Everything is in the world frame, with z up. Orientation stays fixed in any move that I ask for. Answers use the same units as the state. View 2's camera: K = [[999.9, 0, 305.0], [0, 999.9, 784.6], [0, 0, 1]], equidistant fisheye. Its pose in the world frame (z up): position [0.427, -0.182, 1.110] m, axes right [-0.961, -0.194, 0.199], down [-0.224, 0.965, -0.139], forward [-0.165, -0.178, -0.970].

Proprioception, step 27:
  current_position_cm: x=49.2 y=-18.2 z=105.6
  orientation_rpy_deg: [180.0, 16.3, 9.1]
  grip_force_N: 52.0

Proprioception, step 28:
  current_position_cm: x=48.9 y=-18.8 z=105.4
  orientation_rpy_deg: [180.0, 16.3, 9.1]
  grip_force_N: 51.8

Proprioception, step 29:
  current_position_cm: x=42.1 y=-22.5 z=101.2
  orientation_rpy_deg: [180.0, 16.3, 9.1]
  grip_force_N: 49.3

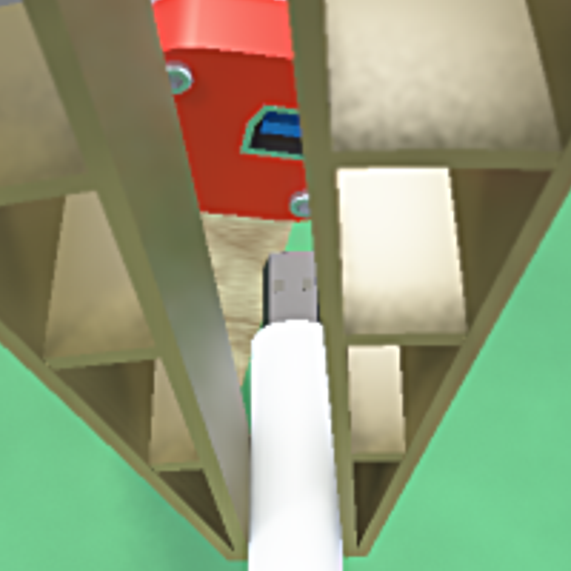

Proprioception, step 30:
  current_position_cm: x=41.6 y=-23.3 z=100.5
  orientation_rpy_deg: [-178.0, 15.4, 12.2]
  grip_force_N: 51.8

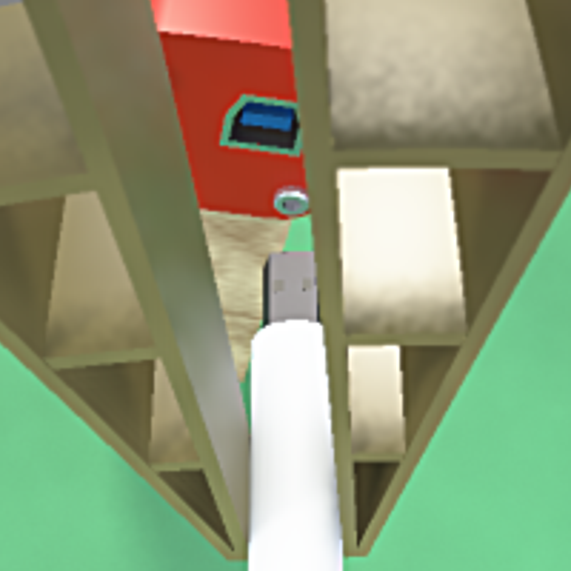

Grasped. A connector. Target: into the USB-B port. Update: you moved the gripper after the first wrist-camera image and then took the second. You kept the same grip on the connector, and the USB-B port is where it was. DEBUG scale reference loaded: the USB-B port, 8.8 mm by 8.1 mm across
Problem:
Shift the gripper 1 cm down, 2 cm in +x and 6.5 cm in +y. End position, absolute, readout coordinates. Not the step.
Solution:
x=43.6 y=-16.8 z=99.5
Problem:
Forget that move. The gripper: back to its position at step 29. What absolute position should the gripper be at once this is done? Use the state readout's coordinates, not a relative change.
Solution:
x=42.1 y=-22.5 z=101.2
